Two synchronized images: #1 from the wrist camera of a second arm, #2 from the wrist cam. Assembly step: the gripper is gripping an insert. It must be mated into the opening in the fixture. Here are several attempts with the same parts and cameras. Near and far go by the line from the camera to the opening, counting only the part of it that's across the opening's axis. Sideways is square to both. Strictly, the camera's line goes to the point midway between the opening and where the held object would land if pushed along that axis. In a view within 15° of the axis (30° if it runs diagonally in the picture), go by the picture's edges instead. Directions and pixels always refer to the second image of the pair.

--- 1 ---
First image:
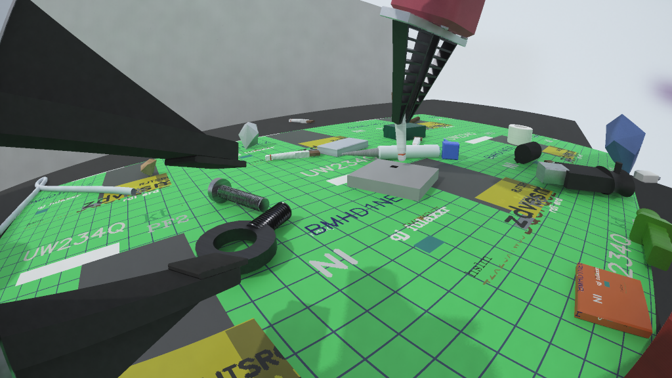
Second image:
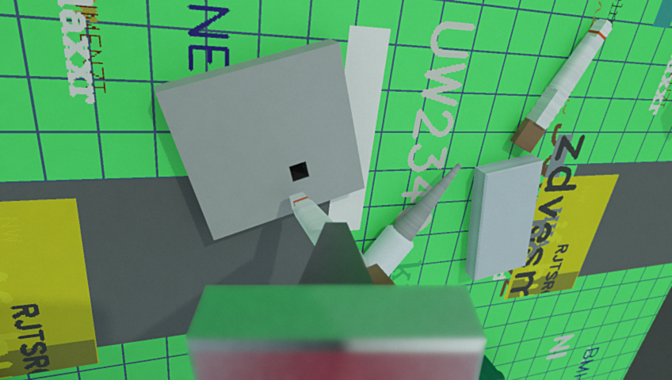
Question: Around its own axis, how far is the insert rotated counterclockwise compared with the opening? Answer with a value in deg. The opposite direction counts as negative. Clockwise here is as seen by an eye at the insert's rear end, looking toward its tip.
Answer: -3

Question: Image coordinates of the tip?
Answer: (295, 198)

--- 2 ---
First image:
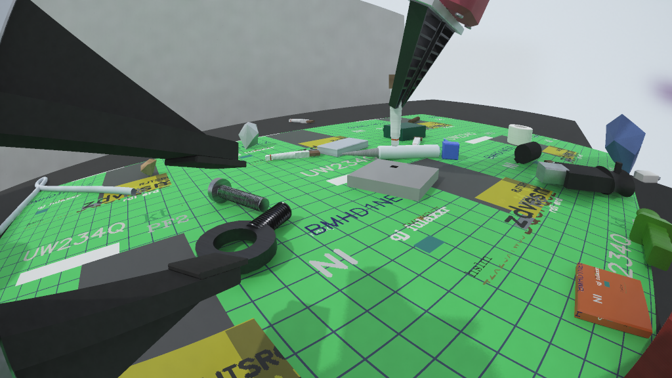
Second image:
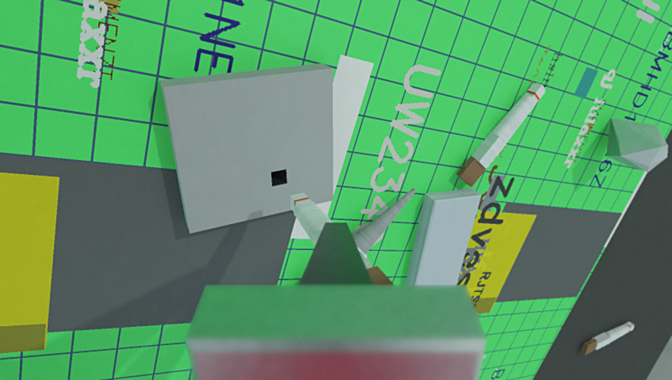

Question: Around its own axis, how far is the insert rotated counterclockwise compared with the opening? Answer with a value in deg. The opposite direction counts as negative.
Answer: 0

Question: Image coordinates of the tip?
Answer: (295, 198)

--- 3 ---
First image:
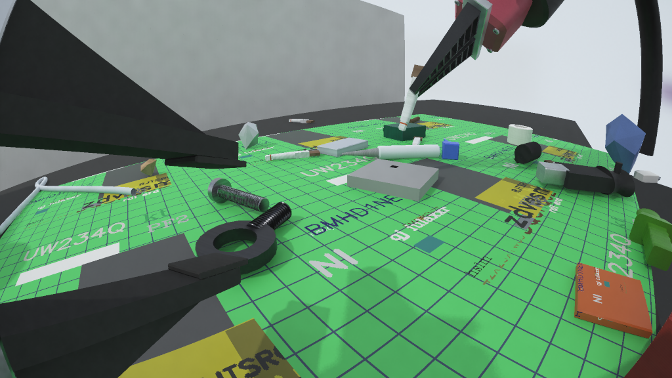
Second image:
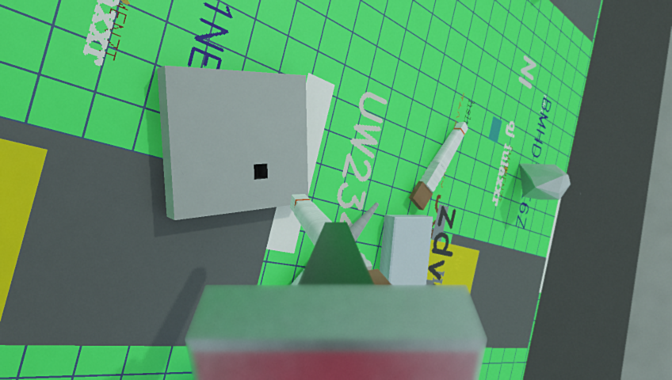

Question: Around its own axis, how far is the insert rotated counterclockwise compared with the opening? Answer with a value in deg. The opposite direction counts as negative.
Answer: 0

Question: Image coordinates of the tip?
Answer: (295, 198)

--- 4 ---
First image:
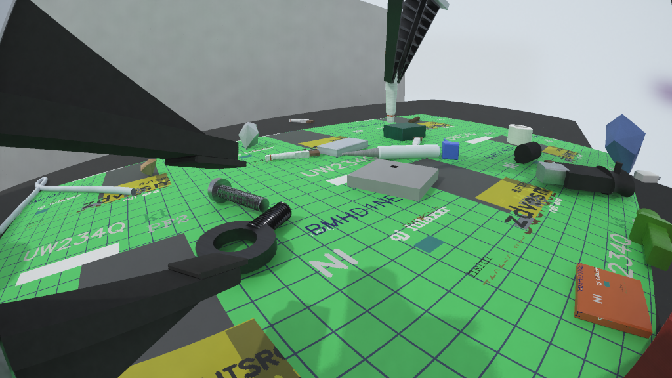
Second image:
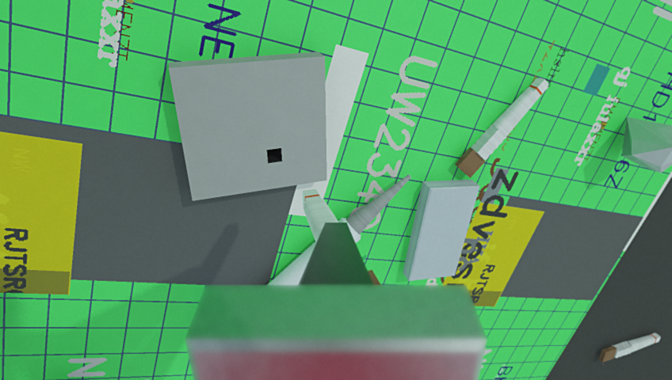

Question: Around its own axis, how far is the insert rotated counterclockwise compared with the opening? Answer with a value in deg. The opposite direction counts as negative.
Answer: 0

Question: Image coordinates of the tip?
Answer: (308, 194)
